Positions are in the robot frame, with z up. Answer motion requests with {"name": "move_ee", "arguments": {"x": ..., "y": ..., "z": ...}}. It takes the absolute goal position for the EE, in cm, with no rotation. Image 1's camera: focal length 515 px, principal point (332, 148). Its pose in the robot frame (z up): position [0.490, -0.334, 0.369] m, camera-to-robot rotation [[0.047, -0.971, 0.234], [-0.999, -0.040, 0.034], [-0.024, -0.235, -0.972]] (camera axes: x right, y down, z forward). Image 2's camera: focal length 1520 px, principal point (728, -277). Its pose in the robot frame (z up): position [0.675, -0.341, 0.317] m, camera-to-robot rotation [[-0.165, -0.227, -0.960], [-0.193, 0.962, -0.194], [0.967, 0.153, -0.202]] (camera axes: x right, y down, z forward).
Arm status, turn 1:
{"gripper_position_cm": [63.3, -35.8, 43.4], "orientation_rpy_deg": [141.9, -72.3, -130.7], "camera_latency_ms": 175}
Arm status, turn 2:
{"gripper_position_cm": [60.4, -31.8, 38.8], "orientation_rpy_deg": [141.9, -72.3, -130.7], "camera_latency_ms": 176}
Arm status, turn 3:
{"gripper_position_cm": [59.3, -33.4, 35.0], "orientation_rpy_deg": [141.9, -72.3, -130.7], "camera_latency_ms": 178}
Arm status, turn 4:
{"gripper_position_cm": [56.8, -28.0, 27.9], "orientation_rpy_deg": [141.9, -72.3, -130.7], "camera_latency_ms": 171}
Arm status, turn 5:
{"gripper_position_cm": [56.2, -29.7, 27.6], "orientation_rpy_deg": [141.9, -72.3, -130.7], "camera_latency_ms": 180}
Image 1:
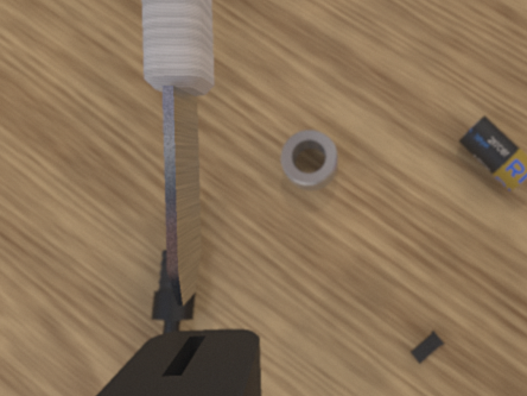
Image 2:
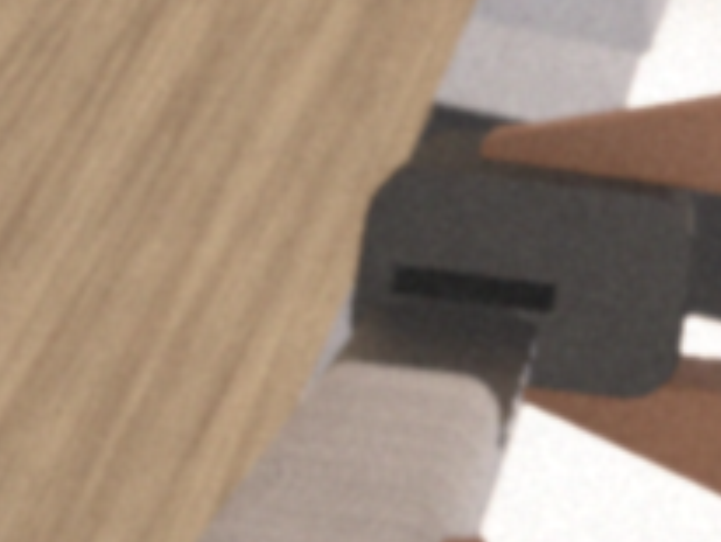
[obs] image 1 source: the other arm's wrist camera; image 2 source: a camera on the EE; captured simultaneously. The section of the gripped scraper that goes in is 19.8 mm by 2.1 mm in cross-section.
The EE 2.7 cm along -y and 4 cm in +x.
{"name": "move_ee", "arguments": {"x": 60.2, "y": -32.4, "z": 27.6}}
